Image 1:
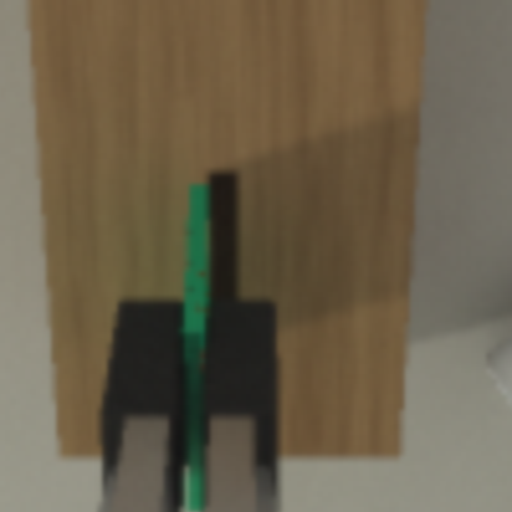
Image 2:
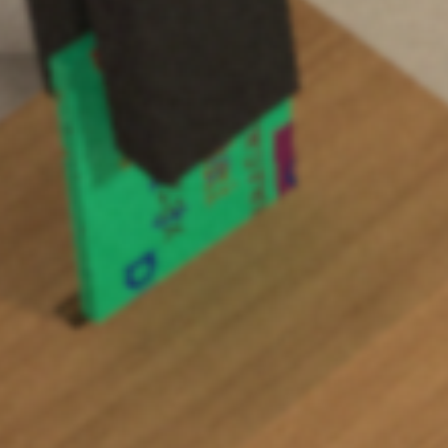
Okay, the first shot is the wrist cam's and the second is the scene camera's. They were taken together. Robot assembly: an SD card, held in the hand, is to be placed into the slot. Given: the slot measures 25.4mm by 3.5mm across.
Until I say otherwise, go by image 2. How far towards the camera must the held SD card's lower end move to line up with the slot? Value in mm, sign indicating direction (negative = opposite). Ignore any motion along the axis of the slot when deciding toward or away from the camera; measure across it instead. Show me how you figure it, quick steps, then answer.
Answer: Image 2: leading end at (191, 249), slot at (171, 240)
Image 1: leading end at (199, 269), slot at (223, 264)
Let g be the gap along the axis, d the offset away from image 2's camera, and s the offset to the right in image 2
s ≈ 1.7 mm
In image 2 it looks -1.2 mm out along the axis: 0.65 g + 0.76 d = -1.2
In image 1 it looks -2.9 mm across the axis (right is positive): 0.86 d - 0.52 s = -2.9
Solving: g = 0.9 mm, d = -2.3 mm
Final answer: -2.3
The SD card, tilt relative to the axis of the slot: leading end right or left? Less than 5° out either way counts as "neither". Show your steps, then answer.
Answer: Leading end at (191, 249)
10 mm back along its center line: (184, 172)
If it were straight, that would be at (179, 177)
The difference has a component of 5.6 px right
At about 11.17 px/mm, that's 5.6 / 11.17 = 0.5 mm
Its tail end leans asin(0.5 / 10) = 3° that way, so its leading end points left
Final answer: neither
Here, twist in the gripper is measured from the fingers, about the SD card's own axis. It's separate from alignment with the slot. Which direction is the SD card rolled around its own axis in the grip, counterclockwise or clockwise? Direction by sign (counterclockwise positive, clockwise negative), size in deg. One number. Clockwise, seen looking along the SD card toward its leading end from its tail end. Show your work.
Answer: Across its leading end, its midline runs from (90, 319) to (289, 181)
Square in the fingers, that would run from (90, 319) to (289, 181)
So it's rolled about 0°
Final answer: 0
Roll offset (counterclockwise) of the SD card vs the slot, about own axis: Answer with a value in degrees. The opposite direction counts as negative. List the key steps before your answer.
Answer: Across its leading end, its midline runs from (90, 319) to (289, 181)
Matched to the slot, that would run from (90, 319) to (289, 181)
So it's rolled about 0°
Final answer: 0
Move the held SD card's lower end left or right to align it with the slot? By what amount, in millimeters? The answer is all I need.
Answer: Left, 1.7 mm
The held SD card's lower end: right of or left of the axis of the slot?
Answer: Right
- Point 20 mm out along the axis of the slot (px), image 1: (221, 345)
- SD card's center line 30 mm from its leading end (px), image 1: (195, 414)
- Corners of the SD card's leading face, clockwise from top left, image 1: (189, 184), (207, 183), (209, 349), (193, 349)
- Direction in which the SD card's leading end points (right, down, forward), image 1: [-0.01, -0.51, 0.86]
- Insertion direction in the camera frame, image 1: [0.00, -0.46, 0.89]
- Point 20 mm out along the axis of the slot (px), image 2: (145, 94)
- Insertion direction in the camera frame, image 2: [0.06, 0.77, 0.64]
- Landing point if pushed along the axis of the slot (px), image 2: (193, 255)
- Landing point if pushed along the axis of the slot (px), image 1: (200, 266)
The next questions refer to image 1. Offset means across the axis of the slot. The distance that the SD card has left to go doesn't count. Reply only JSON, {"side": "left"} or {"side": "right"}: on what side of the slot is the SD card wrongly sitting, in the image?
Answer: {"side": "left"}
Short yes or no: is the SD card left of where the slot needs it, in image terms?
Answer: Yes
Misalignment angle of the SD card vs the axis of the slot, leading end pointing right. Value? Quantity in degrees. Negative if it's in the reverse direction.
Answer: -1
